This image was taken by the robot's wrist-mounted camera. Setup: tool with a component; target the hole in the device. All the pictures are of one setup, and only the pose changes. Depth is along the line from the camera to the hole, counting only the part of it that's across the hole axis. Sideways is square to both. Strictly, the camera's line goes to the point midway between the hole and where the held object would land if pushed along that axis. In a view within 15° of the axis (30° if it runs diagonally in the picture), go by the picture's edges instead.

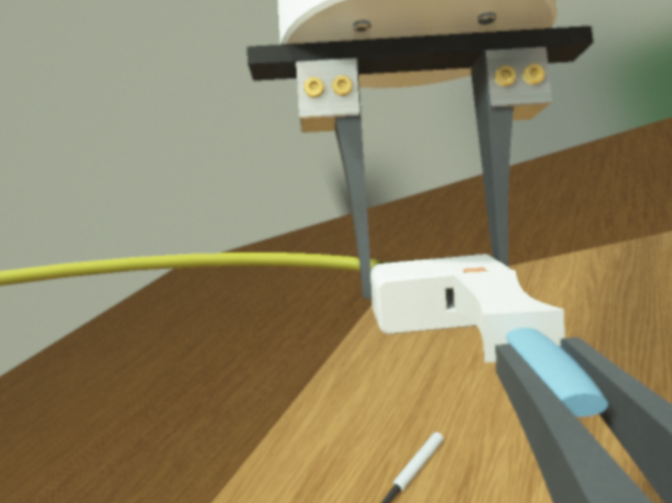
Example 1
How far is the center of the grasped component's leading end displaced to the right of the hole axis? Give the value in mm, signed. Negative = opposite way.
0.7
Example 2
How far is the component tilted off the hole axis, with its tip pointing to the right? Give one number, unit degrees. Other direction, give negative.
5
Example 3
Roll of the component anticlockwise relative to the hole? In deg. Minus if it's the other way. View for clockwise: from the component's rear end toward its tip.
-1

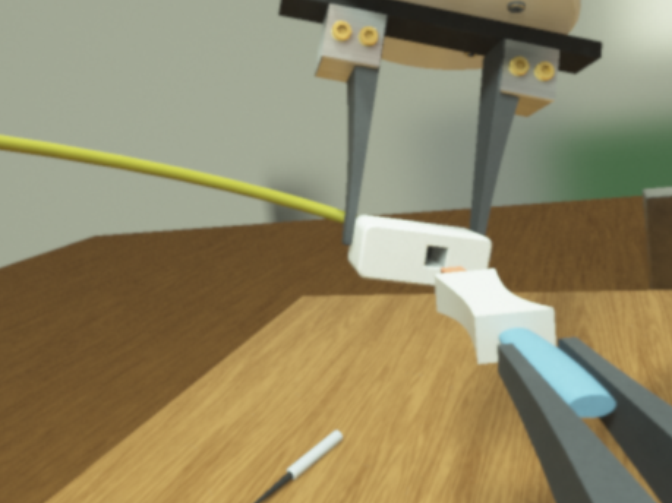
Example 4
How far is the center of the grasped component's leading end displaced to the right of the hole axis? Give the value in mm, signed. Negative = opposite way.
-2.0
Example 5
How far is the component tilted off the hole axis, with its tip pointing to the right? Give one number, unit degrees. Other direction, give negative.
5
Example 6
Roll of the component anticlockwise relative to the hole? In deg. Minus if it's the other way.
13

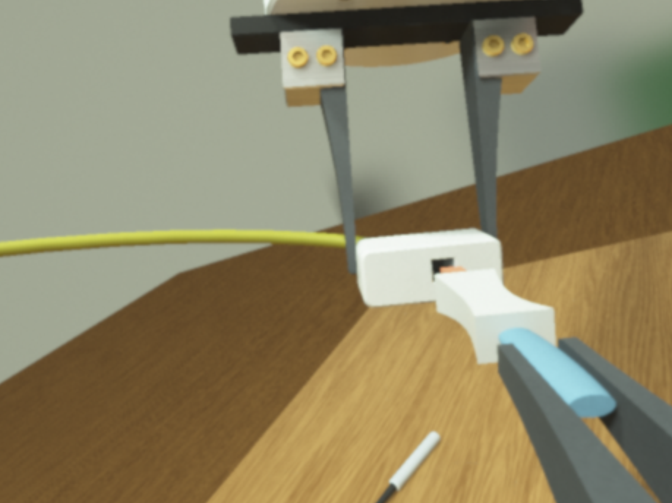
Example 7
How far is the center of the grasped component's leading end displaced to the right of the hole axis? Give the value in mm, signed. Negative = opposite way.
0.0
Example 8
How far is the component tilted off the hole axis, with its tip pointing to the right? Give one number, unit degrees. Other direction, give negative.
0
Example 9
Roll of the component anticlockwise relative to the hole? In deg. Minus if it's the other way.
0

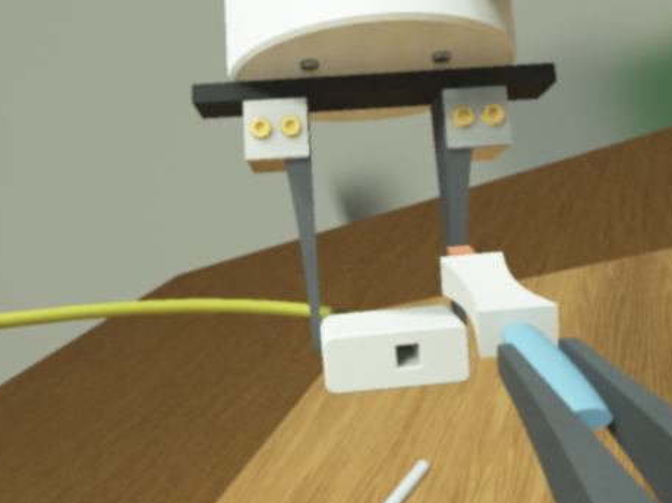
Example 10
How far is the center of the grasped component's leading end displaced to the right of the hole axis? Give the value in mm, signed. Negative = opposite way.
11.4
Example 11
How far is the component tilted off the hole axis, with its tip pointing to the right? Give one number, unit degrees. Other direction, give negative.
1
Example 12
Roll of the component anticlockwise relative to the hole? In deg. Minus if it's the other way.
0

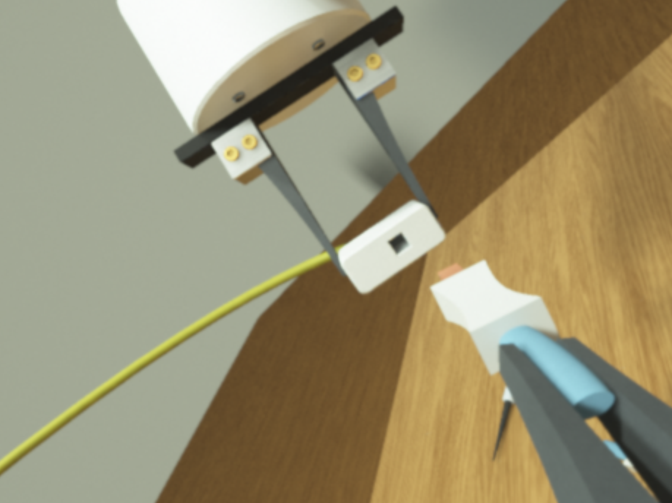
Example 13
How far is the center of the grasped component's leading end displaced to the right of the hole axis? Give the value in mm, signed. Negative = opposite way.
2.7
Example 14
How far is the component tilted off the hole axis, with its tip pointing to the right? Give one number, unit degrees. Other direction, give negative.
0
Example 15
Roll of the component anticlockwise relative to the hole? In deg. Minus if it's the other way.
-8

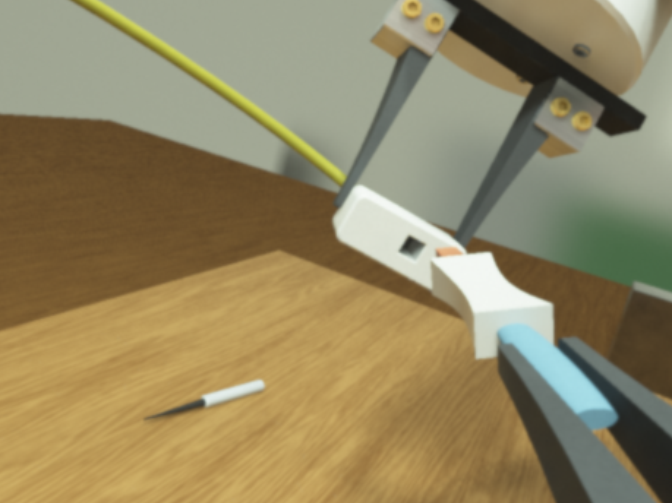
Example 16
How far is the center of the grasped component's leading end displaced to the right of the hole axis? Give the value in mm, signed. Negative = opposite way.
3.2
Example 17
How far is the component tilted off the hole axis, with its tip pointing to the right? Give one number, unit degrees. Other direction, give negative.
0
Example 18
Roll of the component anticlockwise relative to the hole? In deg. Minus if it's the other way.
35

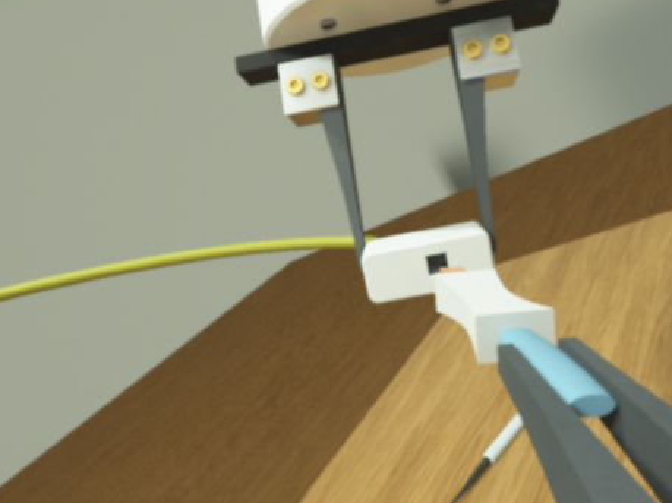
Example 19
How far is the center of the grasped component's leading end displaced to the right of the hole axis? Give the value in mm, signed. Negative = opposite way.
1.8
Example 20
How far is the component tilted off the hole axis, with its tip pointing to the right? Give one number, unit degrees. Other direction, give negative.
-9
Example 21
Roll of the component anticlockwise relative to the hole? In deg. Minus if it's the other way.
-7

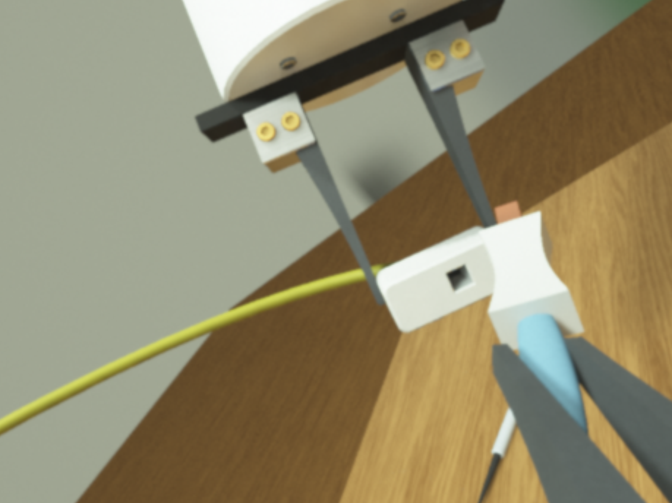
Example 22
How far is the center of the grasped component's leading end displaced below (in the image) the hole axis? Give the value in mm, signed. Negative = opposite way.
-20.1
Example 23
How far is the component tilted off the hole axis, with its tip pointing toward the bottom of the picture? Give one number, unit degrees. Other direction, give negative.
-20
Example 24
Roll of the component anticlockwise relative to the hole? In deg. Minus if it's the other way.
-1
